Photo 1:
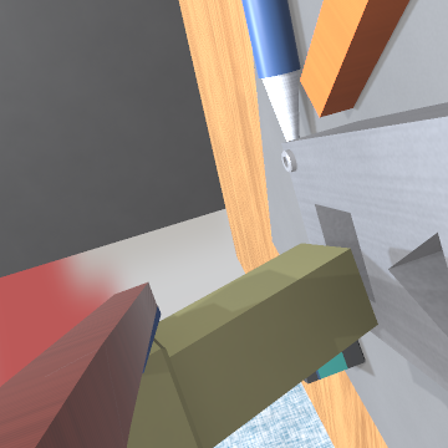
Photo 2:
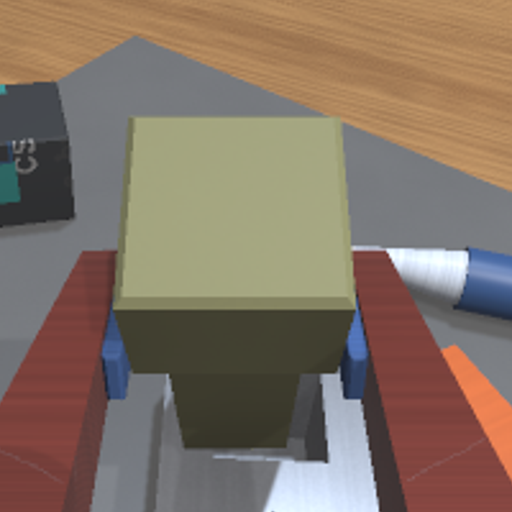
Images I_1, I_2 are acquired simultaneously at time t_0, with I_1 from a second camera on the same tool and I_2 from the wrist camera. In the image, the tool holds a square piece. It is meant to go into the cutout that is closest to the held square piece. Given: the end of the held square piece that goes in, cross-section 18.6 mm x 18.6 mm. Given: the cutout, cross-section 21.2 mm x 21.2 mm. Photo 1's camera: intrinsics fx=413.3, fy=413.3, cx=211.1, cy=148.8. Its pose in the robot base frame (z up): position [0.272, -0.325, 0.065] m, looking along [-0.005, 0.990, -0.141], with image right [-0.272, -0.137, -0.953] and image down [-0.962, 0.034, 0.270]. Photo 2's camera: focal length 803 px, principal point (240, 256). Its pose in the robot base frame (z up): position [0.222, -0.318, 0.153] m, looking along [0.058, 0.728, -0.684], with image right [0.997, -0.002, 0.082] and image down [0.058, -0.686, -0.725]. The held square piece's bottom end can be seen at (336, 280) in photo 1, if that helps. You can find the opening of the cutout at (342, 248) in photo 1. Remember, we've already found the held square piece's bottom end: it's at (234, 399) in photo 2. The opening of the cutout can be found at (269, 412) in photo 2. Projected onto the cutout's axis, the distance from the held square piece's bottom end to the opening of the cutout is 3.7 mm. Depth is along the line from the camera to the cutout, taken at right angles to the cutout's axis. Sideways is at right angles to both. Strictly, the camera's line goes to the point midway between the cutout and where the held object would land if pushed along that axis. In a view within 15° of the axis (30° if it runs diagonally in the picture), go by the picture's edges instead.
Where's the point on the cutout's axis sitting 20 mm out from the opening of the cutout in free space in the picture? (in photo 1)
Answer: (267, 273)

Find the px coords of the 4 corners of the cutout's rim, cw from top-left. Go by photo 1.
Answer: (314, 203), (350, 212), (376, 303), (335, 277)

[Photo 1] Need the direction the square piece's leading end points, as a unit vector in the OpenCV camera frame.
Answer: [0.84, -0.32, 0.43]

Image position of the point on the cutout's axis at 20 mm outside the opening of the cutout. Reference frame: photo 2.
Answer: (282, 344)

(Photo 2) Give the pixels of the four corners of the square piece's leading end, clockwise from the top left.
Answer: (186, 353), (282, 353), (285, 448), (183, 448)

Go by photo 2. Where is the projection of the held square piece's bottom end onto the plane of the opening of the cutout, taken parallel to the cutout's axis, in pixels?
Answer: (233, 411)

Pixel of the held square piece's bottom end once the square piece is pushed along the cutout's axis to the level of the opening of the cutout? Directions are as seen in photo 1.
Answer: (350, 275)

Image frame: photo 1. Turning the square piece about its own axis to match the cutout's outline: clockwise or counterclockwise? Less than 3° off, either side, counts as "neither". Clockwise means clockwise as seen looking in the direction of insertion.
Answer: neither

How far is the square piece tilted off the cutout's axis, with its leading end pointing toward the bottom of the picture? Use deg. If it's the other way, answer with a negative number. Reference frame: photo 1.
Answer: -10.0

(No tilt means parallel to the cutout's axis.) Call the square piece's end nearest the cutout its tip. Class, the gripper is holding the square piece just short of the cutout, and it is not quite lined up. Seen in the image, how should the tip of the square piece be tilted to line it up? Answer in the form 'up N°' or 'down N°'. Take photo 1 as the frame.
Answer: down 10.0°

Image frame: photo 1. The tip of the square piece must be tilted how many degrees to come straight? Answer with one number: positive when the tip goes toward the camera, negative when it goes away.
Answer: +15.3°

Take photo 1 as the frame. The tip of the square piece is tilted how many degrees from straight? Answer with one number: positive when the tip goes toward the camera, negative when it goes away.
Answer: -15.3°

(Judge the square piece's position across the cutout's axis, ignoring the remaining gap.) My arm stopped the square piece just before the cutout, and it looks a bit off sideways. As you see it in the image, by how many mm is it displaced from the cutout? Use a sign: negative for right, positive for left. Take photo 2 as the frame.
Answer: +7 mm

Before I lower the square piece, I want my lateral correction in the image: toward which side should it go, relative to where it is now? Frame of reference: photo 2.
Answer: The right.
